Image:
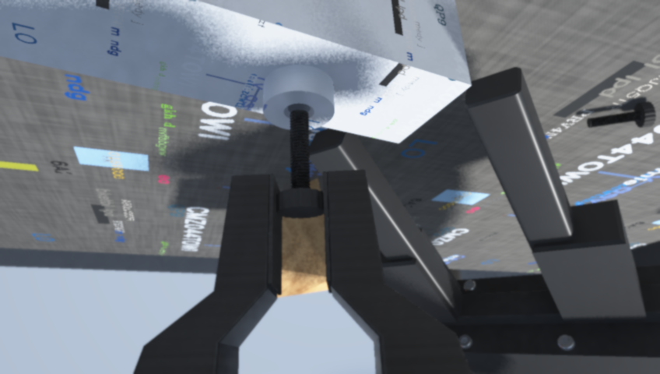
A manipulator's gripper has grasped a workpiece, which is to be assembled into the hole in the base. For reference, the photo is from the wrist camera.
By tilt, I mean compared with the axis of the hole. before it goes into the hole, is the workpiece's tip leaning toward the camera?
yes
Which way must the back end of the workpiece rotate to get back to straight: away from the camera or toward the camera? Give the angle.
Toward the camera, 5.3°
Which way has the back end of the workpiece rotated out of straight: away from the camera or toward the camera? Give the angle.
Away from the camera, 5.3°
